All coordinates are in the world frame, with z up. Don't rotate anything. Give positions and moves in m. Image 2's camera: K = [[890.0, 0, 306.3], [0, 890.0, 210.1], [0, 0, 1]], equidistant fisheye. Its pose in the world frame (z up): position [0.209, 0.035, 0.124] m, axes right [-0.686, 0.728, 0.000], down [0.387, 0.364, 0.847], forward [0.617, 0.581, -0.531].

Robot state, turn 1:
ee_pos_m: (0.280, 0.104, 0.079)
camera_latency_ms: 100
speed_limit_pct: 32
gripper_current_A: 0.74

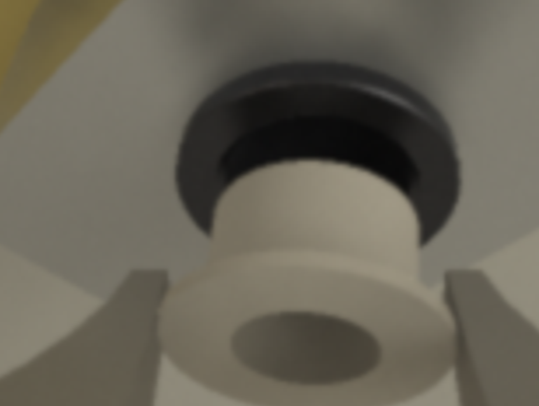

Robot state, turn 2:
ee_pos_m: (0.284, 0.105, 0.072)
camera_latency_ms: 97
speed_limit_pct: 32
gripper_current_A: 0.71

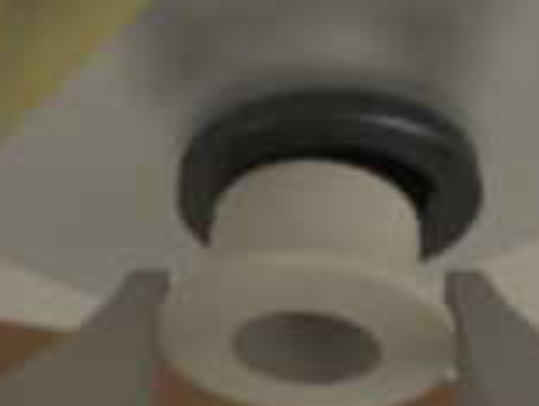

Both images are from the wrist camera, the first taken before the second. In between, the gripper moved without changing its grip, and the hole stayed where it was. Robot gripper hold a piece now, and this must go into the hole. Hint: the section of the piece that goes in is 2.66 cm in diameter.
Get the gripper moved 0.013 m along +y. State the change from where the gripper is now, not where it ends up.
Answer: (0.000, 0.013, 0.000)

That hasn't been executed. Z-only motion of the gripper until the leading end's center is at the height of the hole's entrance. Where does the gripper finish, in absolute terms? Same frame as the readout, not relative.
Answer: (0.284, 0.105, 0.069)
